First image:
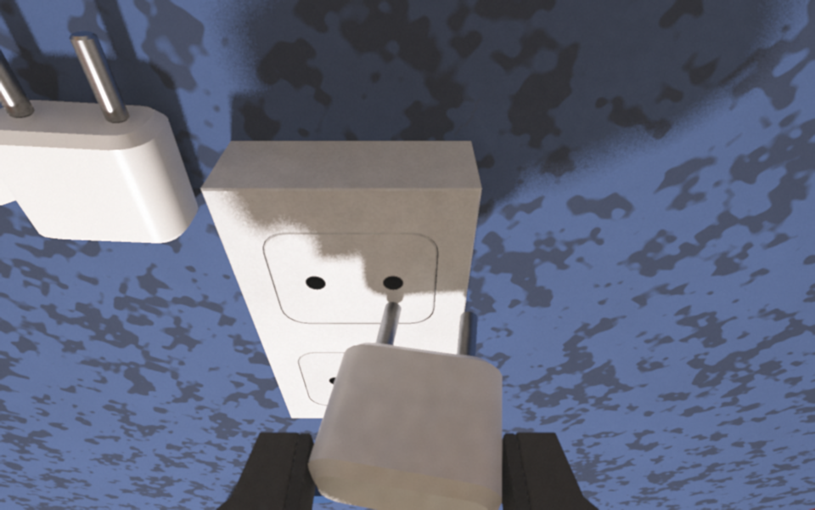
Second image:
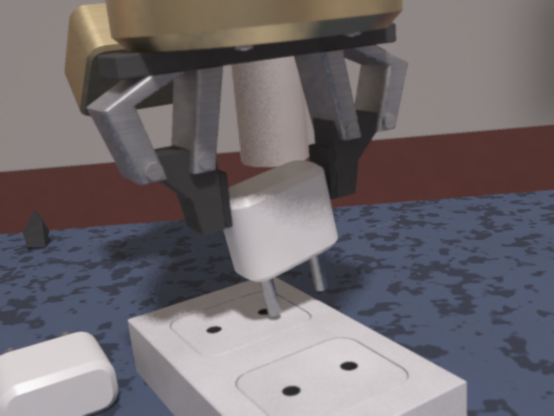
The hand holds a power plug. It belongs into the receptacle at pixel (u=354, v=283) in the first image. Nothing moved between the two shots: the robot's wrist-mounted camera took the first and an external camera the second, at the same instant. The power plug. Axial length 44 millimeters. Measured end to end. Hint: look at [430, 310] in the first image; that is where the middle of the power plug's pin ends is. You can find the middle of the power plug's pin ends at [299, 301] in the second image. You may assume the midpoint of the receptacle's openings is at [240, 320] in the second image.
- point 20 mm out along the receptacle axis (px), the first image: [345, 352]
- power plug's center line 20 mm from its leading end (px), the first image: [419, 382]
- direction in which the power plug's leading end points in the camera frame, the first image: [0.16, -0.67, 0.72]
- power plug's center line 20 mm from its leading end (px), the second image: [285, 247]
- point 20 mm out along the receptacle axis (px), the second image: [233, 263]
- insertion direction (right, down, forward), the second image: [0.09, 0.95, 0.29]
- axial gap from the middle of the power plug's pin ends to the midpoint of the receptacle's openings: 3.2 mm
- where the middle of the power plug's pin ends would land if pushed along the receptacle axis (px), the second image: [299, 309]
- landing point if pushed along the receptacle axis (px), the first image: [430, 301]
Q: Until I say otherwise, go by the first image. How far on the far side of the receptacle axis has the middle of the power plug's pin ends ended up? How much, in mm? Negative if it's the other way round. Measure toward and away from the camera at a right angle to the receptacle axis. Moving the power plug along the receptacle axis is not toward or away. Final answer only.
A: 6.0
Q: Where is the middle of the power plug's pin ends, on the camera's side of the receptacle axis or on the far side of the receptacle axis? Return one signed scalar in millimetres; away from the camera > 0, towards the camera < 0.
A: 6.0
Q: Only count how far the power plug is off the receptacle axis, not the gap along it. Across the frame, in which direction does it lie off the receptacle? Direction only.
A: right
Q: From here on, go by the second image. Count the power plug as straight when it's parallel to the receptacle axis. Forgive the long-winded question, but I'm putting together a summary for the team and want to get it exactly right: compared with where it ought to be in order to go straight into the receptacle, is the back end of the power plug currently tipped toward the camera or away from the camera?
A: Toward
